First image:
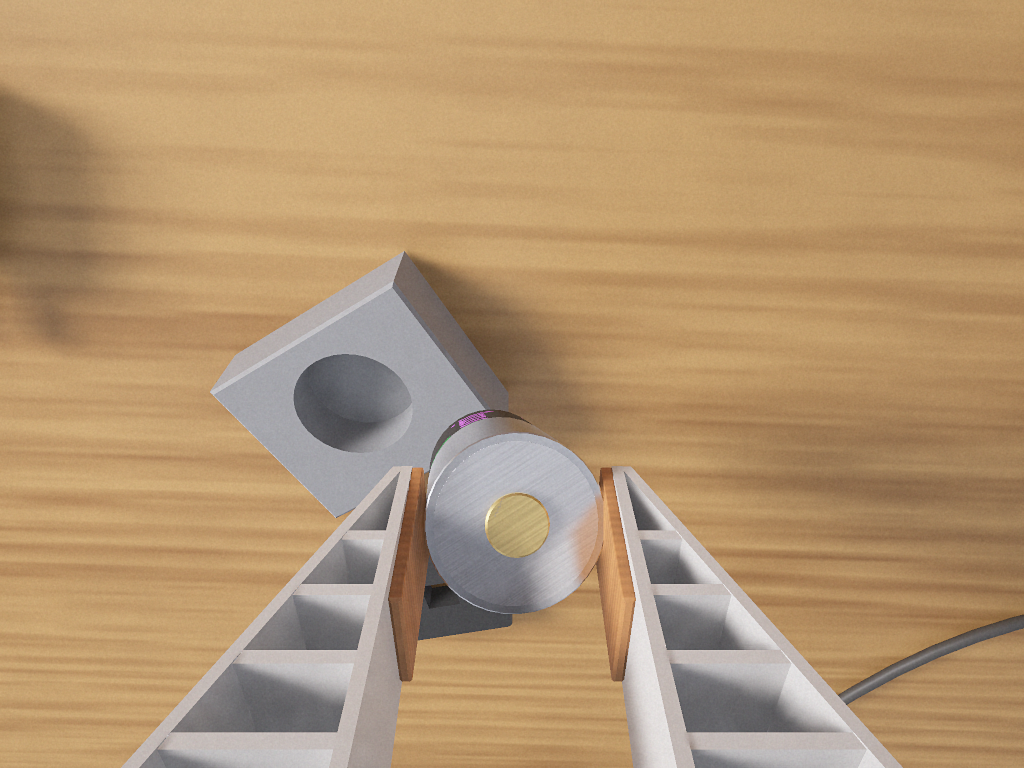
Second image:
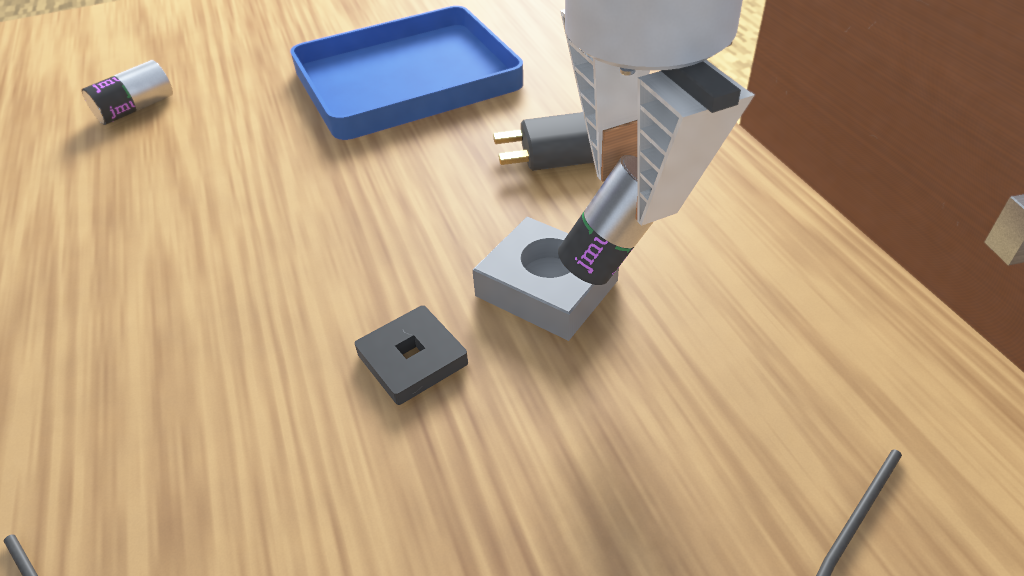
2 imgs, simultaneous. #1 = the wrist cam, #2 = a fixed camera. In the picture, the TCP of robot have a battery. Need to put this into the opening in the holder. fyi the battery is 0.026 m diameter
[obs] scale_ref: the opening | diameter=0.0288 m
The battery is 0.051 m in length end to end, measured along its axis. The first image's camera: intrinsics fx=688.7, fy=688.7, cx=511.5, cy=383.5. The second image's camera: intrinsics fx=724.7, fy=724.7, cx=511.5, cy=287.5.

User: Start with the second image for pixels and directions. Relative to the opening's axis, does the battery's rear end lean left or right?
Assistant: Right
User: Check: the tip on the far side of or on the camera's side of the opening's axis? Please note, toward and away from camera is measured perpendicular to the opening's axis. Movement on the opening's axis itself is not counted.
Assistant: Camera's side
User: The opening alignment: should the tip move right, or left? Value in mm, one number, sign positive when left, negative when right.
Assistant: 15
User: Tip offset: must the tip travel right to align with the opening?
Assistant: No
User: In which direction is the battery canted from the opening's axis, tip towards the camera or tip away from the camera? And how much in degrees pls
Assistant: Towards, 9.2°
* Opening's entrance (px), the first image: (353, 405)
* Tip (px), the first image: (490, 470)
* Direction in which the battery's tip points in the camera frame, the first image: [-0.10, -0.03, 0.99]
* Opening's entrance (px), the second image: (549, 257)
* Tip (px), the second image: (583, 264)
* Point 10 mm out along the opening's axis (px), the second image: (549, 242)
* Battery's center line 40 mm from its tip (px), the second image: (634, 194)
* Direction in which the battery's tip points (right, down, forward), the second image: [-0.47, 0.70, 0.55]
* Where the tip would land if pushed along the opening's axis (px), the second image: (581, 302)
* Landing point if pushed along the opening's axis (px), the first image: (493, 407)
